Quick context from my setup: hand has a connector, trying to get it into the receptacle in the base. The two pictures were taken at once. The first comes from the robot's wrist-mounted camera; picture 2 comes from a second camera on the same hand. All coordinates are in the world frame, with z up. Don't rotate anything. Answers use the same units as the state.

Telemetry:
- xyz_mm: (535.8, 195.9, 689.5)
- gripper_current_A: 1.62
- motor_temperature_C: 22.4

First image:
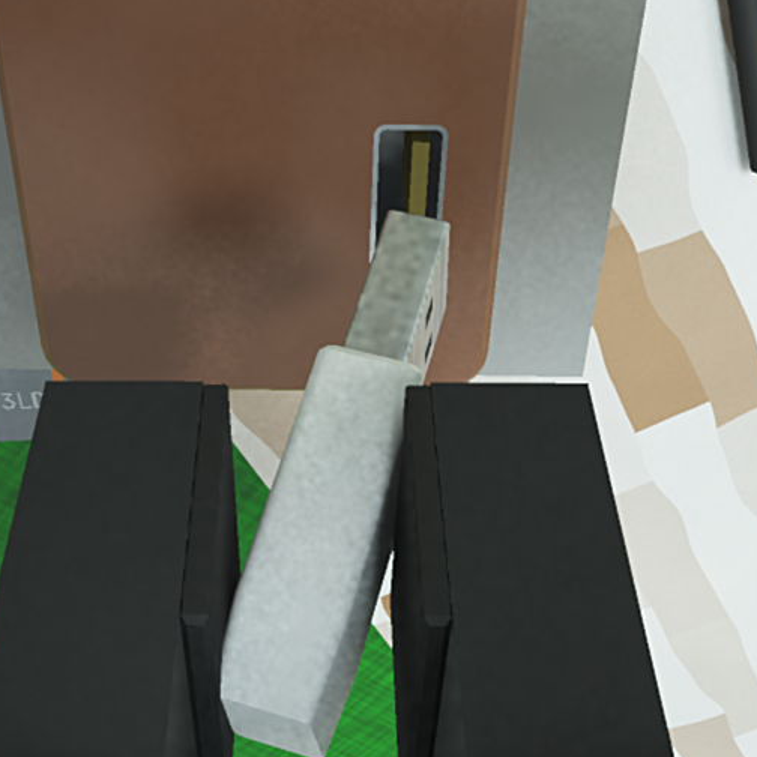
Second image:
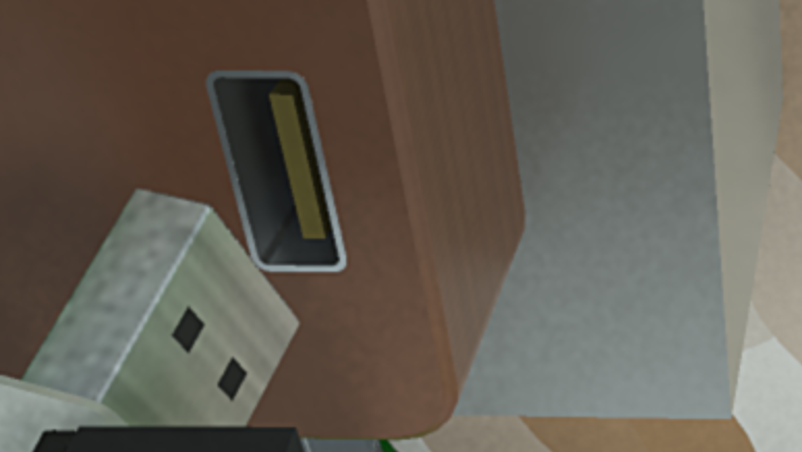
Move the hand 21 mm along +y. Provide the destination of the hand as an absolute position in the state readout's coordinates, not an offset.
(535.8, 216.9, 689.5)
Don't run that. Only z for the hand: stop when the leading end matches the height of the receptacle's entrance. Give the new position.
(535.8, 195.9, 679.2)
